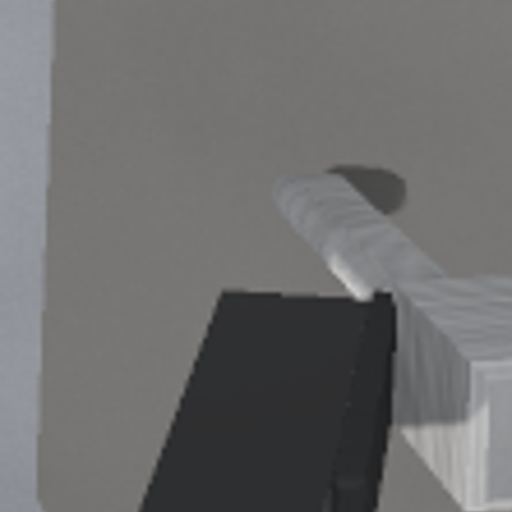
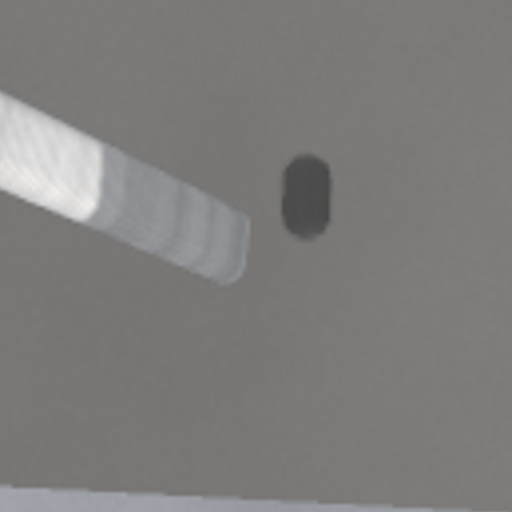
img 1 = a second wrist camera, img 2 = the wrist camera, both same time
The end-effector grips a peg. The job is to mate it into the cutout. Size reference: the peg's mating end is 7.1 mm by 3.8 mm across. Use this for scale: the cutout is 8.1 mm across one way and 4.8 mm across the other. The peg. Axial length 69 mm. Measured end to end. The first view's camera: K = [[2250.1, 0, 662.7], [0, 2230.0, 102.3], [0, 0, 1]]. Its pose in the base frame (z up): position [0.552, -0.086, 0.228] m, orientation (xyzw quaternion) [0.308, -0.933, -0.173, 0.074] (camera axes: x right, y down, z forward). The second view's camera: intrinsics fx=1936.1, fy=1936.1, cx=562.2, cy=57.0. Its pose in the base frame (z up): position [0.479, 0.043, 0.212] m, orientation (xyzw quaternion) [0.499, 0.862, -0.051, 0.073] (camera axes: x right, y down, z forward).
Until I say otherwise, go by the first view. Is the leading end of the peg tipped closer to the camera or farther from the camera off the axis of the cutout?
Farther
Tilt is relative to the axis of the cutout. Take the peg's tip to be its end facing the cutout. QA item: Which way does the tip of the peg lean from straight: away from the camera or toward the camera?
The tip leans 15° away from the camera.
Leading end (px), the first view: [311, 193]
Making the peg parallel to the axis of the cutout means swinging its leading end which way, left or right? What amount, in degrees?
16 degrees right
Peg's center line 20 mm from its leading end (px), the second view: [108, 190]
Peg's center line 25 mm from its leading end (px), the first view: [378, 262]
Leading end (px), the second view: [229, 246]
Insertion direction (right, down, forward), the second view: [0.18, 0.01, 0.98]
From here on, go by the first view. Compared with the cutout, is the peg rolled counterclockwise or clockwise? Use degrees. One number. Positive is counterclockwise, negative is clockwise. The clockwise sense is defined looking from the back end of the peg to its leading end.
3
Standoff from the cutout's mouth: 0.0103 m
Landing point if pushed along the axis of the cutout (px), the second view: [266, 237]
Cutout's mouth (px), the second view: [305, 197]
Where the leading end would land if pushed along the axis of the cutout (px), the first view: [323, 149]
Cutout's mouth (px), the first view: [363, 192]
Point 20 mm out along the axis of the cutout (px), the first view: [342, 283]
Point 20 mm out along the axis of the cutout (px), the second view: [235, 210]
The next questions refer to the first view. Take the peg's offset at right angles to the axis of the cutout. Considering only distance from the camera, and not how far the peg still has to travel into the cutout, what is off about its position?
It is too close to the camera
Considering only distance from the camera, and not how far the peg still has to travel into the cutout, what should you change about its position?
Move it farther from the camera
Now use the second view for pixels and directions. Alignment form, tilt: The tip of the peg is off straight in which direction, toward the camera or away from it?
The tip is off straight by 8° toward the camera.
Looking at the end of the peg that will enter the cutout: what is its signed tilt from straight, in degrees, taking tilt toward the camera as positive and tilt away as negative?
8°
